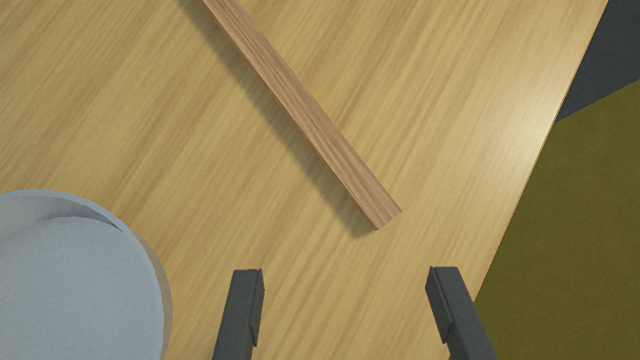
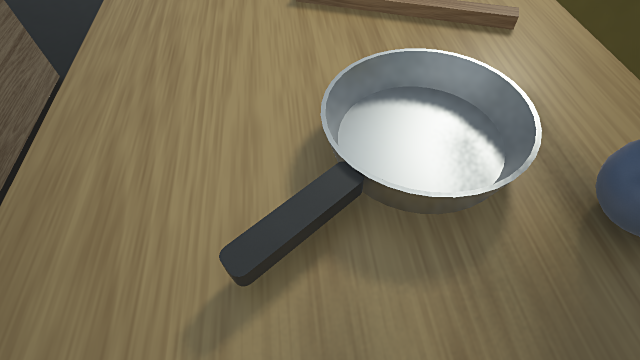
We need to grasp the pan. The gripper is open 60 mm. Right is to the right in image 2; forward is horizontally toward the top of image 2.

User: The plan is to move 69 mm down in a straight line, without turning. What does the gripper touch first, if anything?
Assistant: Nothing
